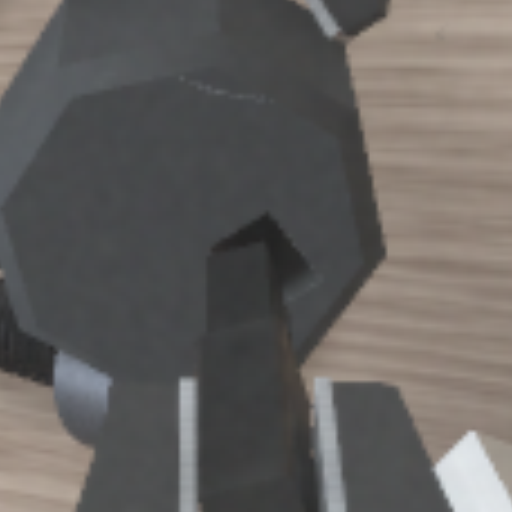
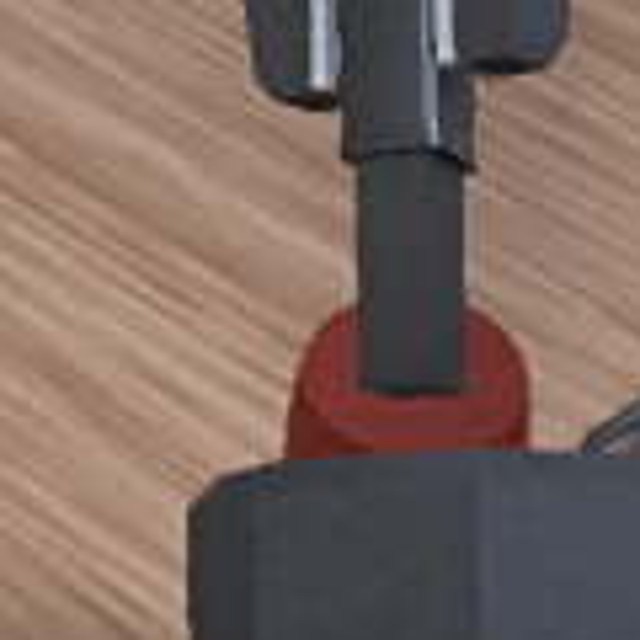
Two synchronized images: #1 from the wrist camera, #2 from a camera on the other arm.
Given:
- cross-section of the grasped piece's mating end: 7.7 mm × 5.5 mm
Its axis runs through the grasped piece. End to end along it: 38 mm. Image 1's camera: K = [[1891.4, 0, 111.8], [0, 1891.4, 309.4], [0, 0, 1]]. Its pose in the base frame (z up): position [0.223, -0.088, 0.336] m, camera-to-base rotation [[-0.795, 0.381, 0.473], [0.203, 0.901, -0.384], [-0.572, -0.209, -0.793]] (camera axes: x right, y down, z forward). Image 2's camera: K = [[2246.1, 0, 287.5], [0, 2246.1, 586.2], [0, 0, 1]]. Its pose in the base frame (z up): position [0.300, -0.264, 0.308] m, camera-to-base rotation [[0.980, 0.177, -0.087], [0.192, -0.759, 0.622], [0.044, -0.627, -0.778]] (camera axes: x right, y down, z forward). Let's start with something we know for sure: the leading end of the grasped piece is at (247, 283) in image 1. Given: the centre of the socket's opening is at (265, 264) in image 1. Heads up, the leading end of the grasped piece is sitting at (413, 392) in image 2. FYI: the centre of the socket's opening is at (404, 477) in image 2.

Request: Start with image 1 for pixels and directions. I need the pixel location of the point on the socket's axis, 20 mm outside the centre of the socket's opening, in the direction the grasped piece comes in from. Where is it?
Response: (274, 376)
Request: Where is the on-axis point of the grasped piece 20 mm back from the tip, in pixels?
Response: (254, 401)
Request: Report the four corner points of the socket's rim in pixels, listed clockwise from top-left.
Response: (210, 248), (268, 212), (321, 280), (263, 315)
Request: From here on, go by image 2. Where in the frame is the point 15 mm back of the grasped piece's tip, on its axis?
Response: (409, 180)
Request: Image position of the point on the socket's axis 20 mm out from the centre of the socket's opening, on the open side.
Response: (398, 198)
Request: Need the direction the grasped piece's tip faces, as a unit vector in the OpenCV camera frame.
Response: [0.02, 1.00, -0.02]
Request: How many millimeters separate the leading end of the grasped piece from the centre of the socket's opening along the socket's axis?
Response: 5.8 mm
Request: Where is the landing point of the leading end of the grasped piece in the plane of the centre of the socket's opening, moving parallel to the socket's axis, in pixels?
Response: (415, 475)
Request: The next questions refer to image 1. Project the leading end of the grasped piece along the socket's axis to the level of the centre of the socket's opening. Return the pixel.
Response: (246, 253)
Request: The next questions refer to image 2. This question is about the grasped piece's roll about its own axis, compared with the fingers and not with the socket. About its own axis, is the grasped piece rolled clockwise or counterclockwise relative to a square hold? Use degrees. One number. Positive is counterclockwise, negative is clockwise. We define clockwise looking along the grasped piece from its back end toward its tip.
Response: +16
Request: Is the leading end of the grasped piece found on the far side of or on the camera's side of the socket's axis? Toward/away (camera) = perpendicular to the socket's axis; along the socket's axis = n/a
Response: Camera's side
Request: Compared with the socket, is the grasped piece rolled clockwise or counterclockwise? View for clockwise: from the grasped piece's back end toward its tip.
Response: Clockwise
